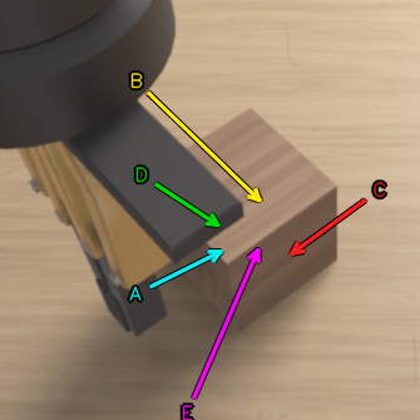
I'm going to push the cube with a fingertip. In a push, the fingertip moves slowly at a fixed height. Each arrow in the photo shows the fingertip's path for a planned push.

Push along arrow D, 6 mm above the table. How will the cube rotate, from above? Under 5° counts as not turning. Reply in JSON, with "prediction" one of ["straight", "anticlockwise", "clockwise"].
{"prediction": "straight"}
